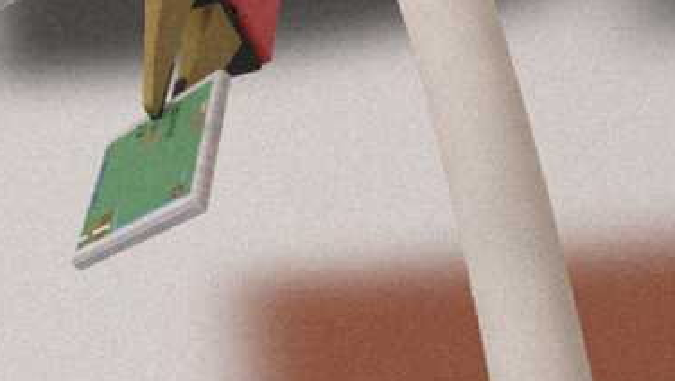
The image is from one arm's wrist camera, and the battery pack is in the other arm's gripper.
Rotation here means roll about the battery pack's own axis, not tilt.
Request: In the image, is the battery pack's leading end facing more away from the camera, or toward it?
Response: toward

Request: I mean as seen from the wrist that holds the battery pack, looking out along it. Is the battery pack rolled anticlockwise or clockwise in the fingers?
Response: clockwise
